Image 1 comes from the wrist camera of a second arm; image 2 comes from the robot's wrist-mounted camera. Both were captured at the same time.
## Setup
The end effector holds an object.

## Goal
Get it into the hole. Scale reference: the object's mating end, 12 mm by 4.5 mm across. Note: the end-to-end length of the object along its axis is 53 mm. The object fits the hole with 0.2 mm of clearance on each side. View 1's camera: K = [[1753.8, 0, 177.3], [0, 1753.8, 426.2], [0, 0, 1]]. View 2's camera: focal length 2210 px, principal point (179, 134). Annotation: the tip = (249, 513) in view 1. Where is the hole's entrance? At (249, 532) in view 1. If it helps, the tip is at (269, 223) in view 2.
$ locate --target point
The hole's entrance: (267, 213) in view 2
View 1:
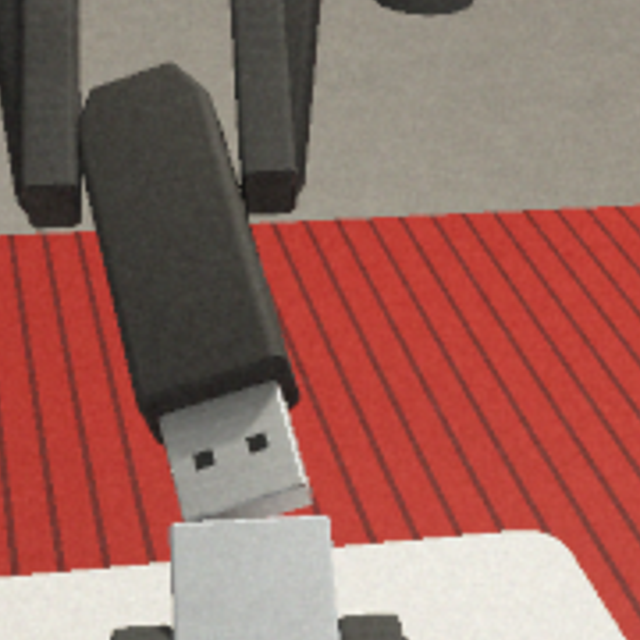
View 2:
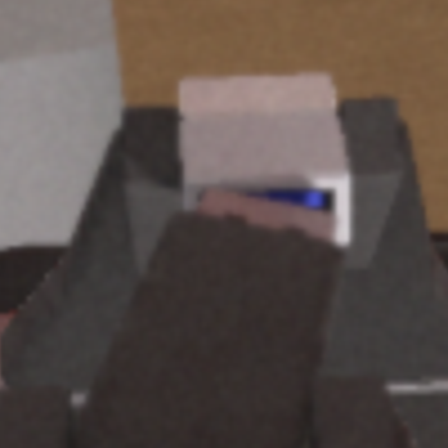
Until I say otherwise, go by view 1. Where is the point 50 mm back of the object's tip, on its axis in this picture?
(144, 114)
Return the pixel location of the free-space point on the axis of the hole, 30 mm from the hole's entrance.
(234, 256)
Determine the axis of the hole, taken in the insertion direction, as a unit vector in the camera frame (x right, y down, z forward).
[0.03, 0.90, -0.43]
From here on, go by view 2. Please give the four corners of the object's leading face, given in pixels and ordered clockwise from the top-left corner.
(206, 186), (340, 214), (331, 260), (198, 232)
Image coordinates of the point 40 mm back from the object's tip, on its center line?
(195, 435)
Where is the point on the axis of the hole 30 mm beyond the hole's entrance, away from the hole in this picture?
(286, 389)
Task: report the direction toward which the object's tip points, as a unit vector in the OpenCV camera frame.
[0.17, -0.34, 0.92]
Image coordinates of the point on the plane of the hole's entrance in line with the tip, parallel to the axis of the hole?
(267, 213)
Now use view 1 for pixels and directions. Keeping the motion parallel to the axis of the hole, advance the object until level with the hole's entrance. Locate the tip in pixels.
(250, 532)
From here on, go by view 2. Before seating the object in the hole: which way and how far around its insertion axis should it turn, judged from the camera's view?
counterclockwise 10.2°
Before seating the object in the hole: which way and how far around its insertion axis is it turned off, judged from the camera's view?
clockwise 10.2°
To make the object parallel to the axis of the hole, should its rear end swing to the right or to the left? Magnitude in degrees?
right, 9.9°
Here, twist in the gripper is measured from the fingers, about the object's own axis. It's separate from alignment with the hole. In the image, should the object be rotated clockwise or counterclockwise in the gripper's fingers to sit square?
counterclockwise
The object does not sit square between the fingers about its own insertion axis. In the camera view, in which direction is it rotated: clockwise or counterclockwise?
Clockwise
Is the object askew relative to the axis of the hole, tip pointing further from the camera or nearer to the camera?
further
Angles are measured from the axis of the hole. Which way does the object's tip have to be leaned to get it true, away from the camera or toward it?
Toward
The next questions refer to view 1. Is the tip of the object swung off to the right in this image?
Yes.
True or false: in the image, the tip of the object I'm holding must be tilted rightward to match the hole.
False
